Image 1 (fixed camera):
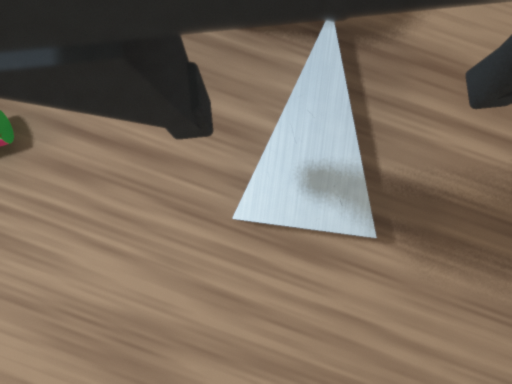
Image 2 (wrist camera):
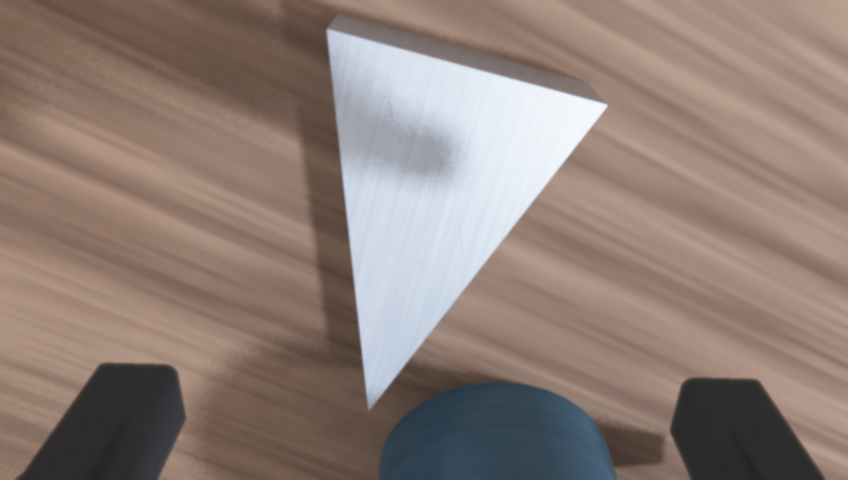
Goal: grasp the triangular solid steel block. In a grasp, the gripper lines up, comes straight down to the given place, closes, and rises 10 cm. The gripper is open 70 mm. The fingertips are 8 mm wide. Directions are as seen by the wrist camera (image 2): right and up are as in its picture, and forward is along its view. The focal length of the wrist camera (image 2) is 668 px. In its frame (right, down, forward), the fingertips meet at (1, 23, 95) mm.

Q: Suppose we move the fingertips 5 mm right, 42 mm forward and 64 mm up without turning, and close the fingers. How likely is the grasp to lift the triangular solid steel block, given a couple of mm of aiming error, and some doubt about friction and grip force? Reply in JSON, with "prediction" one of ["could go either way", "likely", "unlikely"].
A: {"prediction": "unlikely"}

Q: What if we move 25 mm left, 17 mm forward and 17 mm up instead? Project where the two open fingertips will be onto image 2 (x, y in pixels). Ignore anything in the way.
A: (72, 267) and (490, 278)

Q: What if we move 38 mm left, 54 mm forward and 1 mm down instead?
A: (99, 344) and (413, 352)
